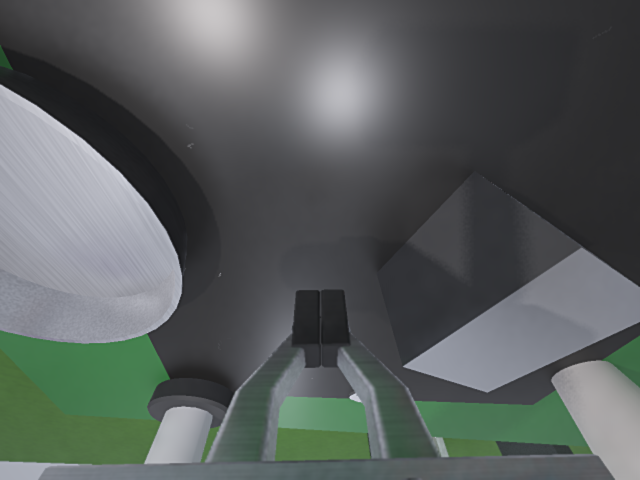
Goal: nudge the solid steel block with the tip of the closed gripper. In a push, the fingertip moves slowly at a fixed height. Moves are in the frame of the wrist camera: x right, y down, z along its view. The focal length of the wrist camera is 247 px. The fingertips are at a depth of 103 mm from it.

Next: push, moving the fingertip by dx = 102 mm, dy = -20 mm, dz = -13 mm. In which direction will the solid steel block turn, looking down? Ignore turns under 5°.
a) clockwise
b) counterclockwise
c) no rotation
a

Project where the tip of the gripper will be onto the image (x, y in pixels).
(601, 254)

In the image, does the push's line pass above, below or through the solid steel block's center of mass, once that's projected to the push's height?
Above it
